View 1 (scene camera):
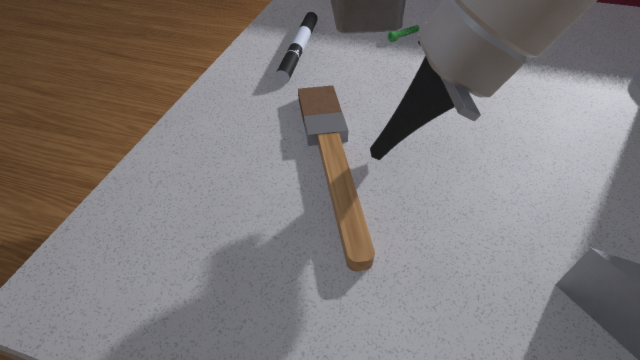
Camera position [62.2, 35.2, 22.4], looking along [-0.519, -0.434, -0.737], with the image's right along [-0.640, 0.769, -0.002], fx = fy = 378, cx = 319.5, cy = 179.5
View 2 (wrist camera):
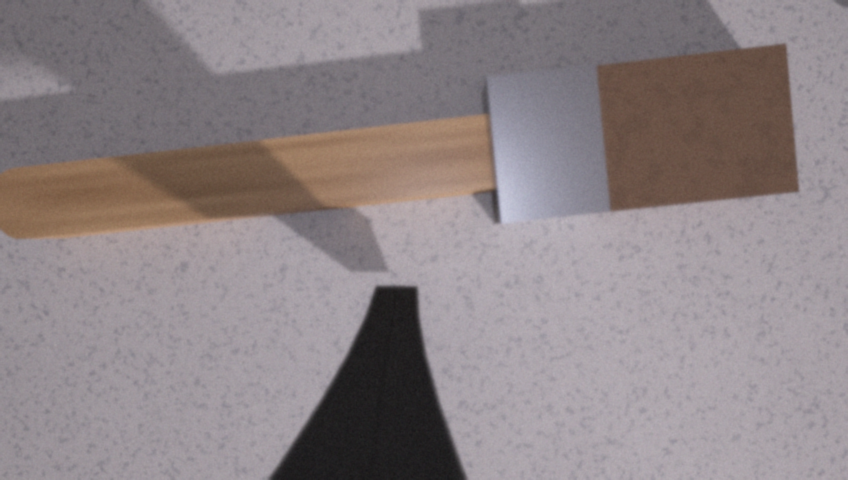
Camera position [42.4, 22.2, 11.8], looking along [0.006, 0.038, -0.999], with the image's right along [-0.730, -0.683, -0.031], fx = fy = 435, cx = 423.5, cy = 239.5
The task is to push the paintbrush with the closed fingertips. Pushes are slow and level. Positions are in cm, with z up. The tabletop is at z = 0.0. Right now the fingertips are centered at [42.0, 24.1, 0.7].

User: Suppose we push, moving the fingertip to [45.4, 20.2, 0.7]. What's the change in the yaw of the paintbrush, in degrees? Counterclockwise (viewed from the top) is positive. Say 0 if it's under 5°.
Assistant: -20
